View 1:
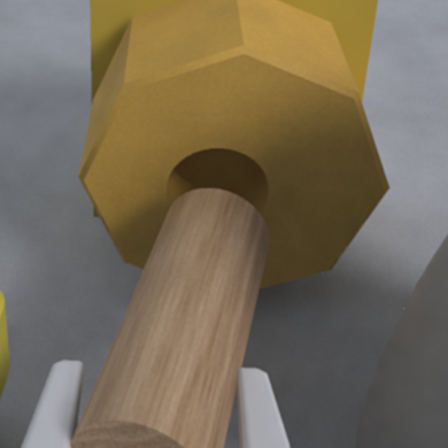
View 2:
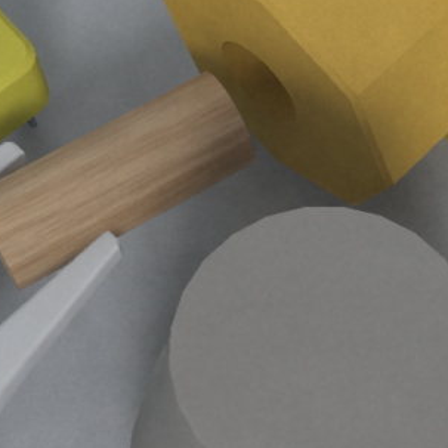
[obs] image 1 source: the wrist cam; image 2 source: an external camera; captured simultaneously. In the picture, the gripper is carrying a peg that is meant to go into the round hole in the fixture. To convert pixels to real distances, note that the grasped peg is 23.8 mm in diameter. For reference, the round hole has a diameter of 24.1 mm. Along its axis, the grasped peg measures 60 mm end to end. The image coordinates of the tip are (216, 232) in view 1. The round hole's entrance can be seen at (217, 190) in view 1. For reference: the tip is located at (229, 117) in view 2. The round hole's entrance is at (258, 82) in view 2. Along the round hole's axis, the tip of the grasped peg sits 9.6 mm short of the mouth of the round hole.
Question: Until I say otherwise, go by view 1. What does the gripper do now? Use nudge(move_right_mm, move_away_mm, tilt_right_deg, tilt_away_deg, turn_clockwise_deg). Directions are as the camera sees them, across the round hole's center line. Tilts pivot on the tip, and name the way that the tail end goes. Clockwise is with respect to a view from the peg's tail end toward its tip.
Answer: nudge(0.7, -4.1, 14, 3, 0)
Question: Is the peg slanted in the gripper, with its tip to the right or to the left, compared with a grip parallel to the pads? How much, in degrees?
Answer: Right, 14°
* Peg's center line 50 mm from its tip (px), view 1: (156, 420)
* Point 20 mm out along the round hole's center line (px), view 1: (221, 250)
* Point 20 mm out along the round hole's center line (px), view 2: (195, 138)
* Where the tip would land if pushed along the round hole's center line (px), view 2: (258, 91)
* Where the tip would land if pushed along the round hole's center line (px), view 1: (215, 204)
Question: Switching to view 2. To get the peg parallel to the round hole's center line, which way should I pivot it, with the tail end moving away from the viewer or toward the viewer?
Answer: Toward
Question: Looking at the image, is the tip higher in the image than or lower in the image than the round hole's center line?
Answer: Lower
